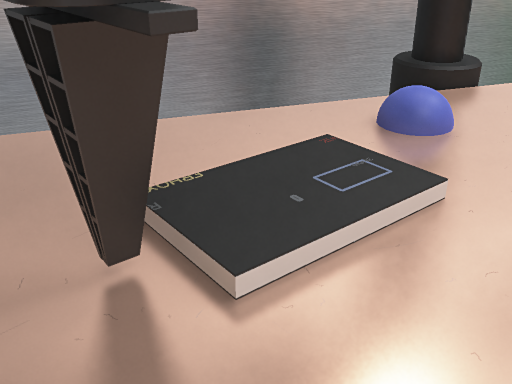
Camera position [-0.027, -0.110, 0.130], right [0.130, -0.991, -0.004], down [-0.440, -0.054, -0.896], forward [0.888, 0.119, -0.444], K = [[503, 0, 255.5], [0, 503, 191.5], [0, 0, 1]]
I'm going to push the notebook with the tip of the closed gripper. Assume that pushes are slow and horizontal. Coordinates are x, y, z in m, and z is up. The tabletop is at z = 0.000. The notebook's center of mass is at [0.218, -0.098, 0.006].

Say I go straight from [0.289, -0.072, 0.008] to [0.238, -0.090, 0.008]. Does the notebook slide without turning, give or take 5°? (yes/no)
yes
